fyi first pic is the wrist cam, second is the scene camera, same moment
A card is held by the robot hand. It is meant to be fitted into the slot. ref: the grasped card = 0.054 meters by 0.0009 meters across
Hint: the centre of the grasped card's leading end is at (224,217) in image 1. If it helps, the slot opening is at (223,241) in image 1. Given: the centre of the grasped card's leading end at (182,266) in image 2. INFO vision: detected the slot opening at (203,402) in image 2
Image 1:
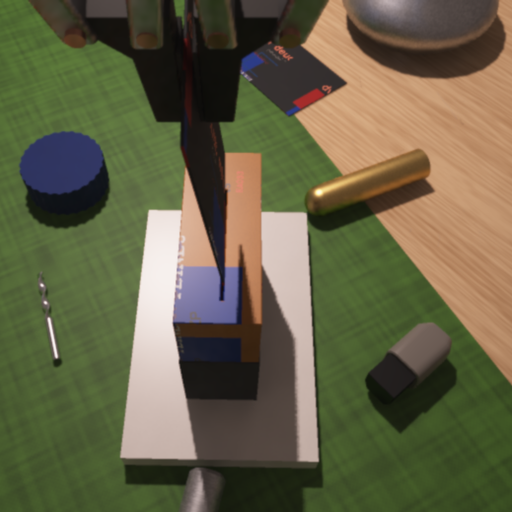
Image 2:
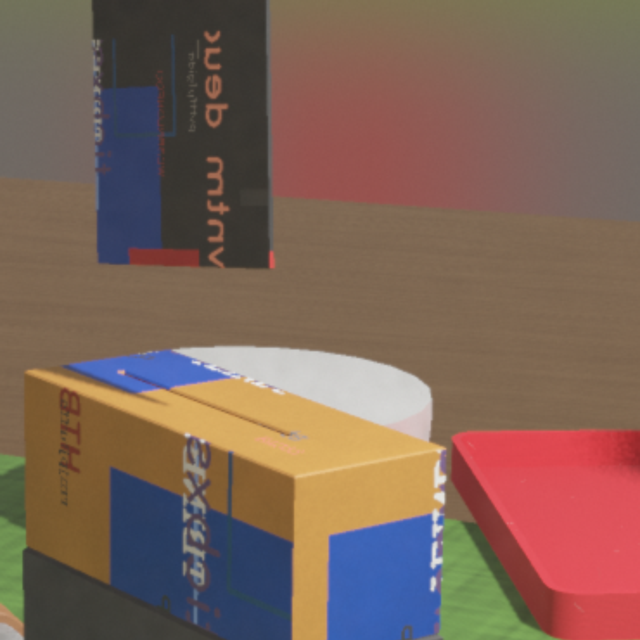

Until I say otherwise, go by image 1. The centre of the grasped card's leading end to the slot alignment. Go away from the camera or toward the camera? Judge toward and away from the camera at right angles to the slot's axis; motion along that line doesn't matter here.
away
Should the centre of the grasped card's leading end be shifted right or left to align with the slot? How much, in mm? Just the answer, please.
0 mm
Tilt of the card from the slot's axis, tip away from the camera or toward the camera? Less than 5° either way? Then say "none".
away
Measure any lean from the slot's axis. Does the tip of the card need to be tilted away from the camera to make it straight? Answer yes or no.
no
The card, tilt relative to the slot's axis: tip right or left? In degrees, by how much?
right, 5.5°
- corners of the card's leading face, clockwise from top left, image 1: (222,157), (225,157), (225,281), (222,282)
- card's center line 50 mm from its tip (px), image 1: (205,137)
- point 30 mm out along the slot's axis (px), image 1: (222,195)
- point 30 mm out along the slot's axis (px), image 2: (204,244)
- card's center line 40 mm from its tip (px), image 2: (178,48)
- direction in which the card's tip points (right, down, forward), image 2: [0.00, 0.99, 0.11]
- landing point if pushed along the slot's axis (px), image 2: (181,395)
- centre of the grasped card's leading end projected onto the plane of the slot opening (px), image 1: (225,254)
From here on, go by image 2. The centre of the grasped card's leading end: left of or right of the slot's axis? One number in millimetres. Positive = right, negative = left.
-4
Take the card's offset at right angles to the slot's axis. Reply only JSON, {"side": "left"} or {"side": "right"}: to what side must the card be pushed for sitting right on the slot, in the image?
{"side": "right"}
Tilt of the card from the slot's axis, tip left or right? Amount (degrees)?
right, 1.3°
